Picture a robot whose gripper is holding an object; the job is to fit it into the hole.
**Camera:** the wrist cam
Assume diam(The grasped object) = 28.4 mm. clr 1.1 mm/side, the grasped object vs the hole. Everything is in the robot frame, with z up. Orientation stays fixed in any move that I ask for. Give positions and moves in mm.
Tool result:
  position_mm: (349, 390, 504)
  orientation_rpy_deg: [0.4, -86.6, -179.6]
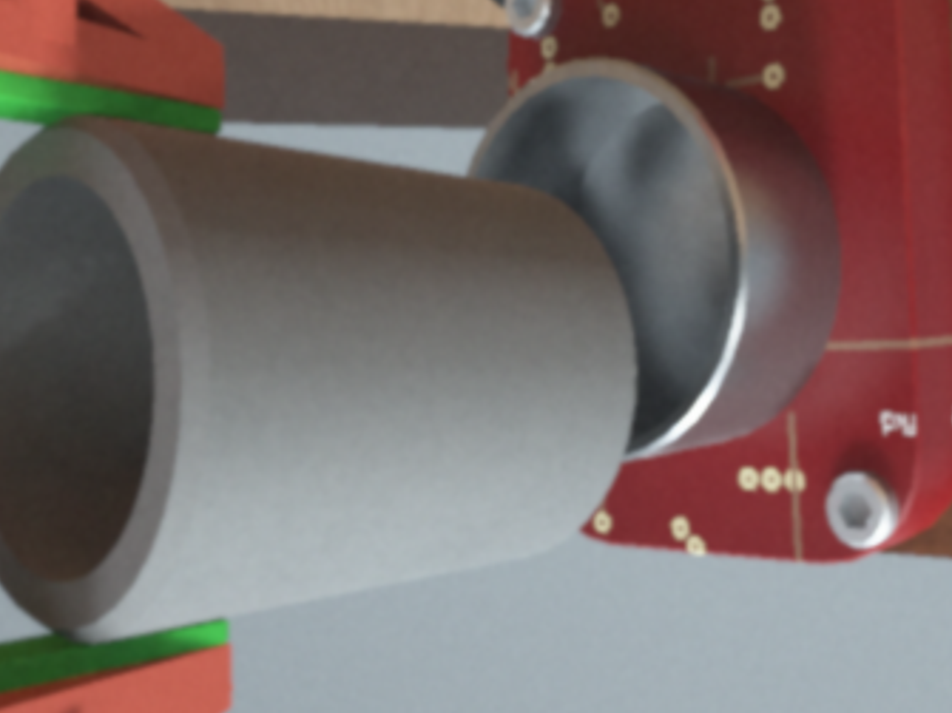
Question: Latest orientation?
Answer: [0.4, -86.6, -179.6]
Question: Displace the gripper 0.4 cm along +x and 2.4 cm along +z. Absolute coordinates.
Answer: (353, 390, 528)
